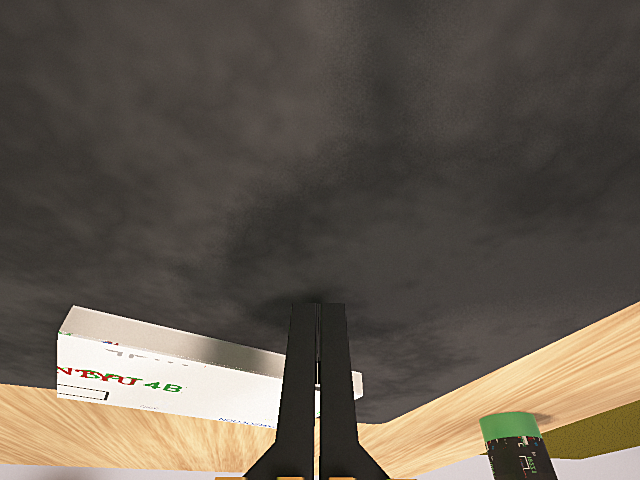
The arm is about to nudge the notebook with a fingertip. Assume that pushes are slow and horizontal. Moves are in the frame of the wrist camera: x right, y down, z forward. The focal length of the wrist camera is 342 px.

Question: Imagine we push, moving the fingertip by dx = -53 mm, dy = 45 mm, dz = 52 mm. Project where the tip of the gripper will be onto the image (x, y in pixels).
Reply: (216, 381)

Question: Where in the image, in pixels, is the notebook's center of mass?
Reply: (209, 385)

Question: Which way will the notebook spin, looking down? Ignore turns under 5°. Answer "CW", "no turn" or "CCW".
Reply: no turn
